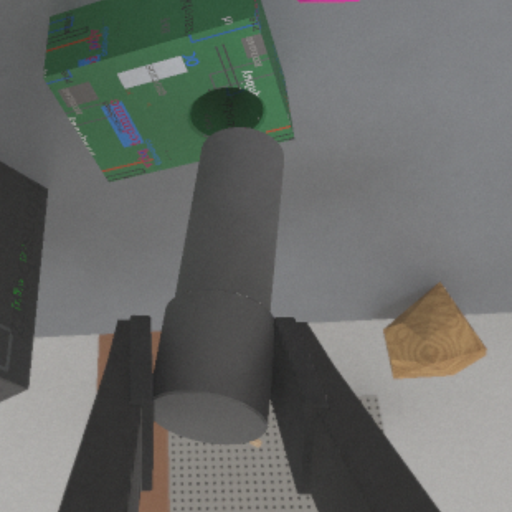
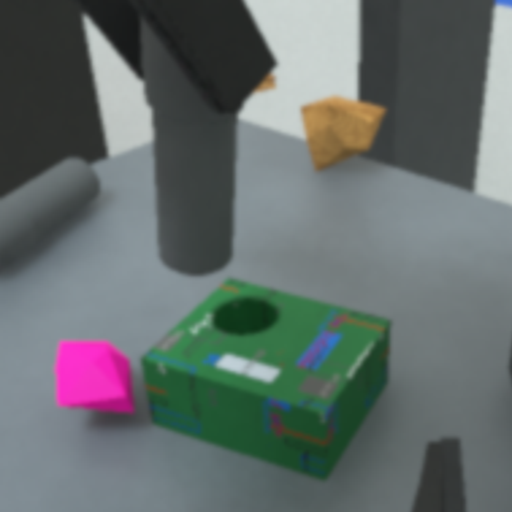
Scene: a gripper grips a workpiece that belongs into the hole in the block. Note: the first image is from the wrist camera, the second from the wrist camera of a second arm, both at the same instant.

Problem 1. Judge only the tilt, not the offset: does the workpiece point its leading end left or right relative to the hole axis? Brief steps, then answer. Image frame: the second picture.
Leading end at (196, 256)
50 mm back along its center line: (195, 125)
If it were straight, that would be at (178, 115)
The difference has a component of 16.4 px right
At about 3.4 px/mm, that's 16.4 / 3.4 = 4.8 mm
Its back end leans asin(4.8 / 50) = 6° that way, so its leading end points left
=> Left
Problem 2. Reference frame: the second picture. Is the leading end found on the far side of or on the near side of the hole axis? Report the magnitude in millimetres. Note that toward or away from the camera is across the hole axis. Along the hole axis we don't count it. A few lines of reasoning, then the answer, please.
The second picture: leading end at (196, 256), hole at (245, 314)
The first picture: leading end at (242, 151), hole at (226, 115)
Let g be the gap along the axis, d the offset away from the second picture's camera, and s the offset to the right in the second picture
s ≈ -15.1 mm
In the second picture it looks 21.0 mm out along the axis: 0.82 g + 0.57 d + 0.02 s = 21.0
In the first picture it looks 3.8 mm across the axis (right is positive): 0.73 d - 0.69 s = 3.8
Solving: g = 32.3 mm, d = -9.1 mm
=> 9.1 mm to the near side
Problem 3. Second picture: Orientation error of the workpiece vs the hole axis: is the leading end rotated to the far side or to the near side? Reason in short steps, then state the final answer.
If it were straight, the workpiece would be seen about 60° from end-on
It's seen about 51° from end-on
Its back end leans 60 - 51 = 9° to the near side, so its leading end points to the far side
=> Far side
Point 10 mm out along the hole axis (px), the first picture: (228, 137)
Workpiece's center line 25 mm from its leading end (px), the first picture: (234, 216)
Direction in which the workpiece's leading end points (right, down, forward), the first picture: [0.21, -0.77, 0.60]
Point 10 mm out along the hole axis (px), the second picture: (243, 292)
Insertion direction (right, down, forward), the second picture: [-0.04, 0.82, 0.58]
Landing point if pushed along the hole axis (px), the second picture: (205, 332)
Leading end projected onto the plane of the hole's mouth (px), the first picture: (235, 78)
